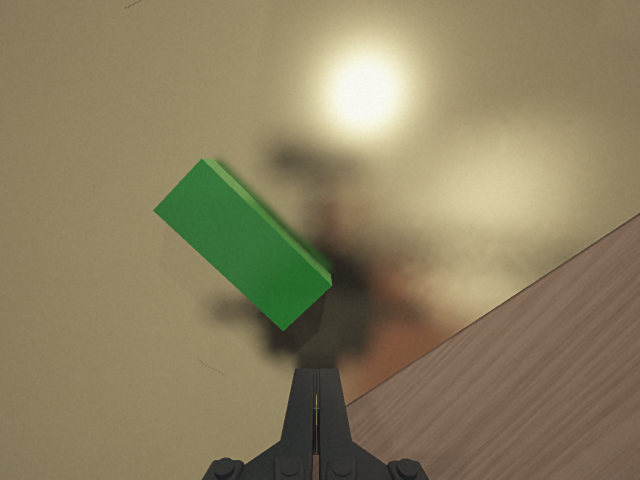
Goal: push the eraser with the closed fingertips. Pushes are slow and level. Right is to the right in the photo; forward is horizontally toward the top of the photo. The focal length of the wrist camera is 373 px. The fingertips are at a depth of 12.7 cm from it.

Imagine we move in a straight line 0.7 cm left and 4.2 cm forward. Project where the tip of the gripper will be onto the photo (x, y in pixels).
(295, 271)

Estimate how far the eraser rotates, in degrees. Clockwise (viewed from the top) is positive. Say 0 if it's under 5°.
-14
